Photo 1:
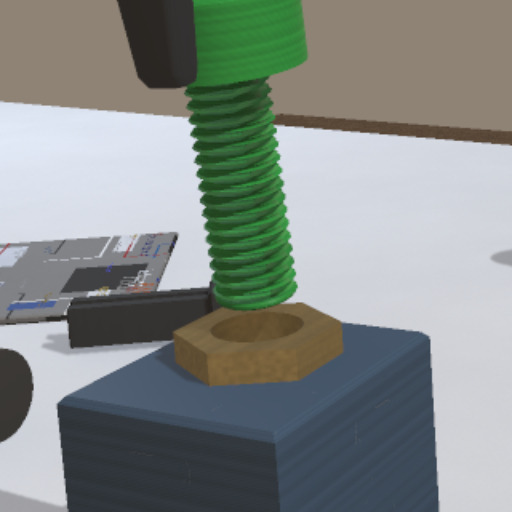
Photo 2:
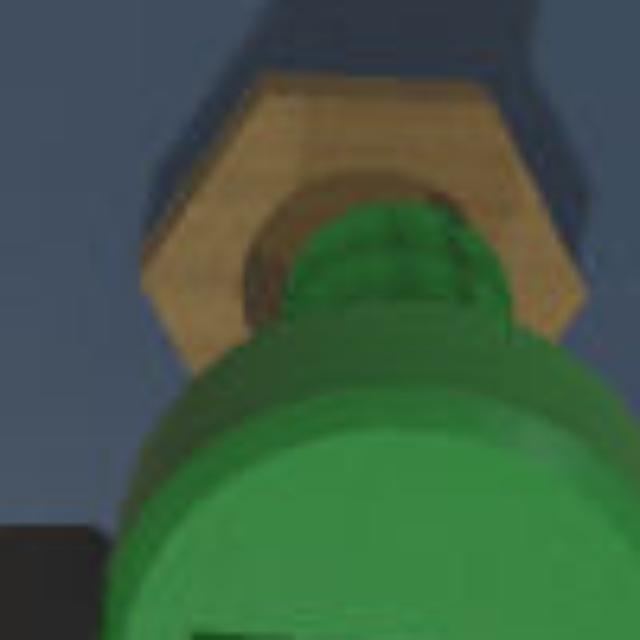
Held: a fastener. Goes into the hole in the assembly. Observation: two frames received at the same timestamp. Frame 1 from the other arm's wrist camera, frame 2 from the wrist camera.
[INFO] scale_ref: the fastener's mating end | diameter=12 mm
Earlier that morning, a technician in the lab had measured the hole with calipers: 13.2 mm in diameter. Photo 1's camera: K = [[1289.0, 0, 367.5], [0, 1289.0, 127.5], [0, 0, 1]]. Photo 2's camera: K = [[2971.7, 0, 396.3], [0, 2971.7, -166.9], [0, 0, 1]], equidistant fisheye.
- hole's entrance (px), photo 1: (257, 326)
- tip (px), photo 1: (256, 295)
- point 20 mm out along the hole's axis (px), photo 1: (246, 188)
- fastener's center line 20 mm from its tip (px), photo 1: (237, 160)
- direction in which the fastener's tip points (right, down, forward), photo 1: [0.11, 0.96, 0.26]
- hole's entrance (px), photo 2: (365, 288)
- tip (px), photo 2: (396, 305)
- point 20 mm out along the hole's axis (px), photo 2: (408, 421)
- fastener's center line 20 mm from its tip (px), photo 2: (396, 445)
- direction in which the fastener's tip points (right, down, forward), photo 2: [0.00, -0.16, 0.99]
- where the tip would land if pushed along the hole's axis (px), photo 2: (388, 280)
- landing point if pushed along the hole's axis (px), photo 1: (258, 323)
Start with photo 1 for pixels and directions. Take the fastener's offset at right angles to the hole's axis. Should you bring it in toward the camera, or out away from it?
In toward the camera
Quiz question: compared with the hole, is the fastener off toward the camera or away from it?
Away from it
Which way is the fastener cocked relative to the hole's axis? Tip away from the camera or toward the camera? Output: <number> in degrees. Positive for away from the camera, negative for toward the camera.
5
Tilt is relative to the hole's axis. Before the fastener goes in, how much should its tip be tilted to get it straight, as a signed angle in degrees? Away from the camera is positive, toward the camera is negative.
-5°
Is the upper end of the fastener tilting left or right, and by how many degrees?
Left, 3 degrees
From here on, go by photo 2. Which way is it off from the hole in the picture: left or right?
Right
